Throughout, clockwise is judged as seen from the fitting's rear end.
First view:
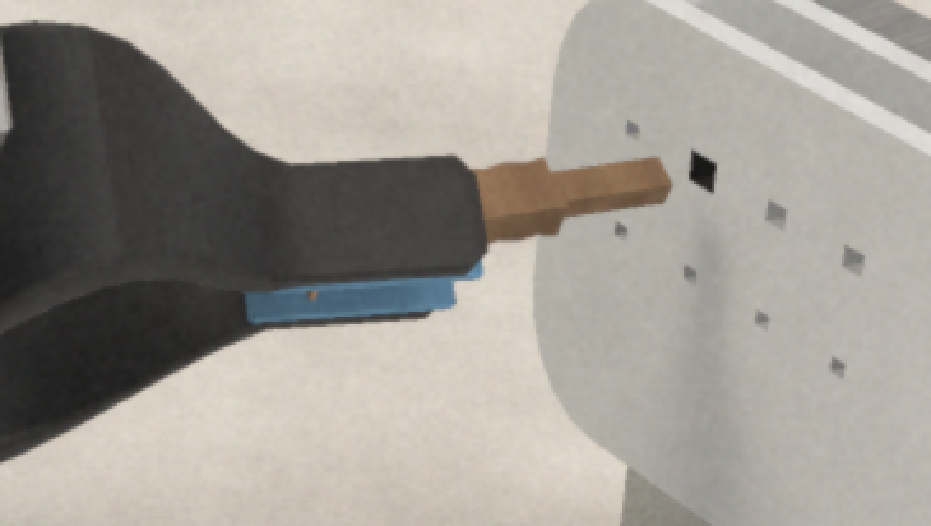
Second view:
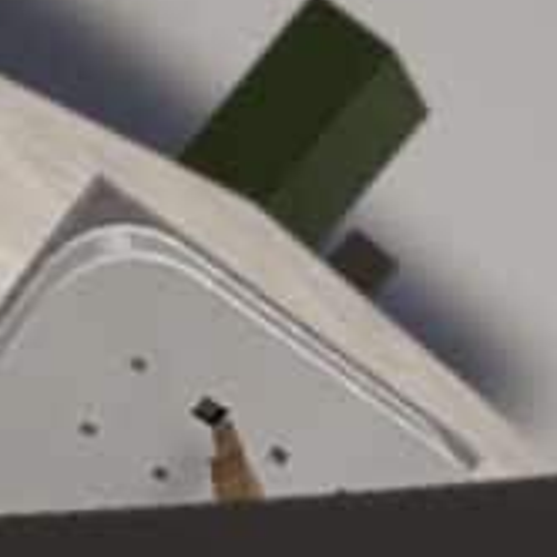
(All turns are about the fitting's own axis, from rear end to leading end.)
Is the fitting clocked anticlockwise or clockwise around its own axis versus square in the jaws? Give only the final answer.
Anticlockwise
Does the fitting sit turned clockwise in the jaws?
No
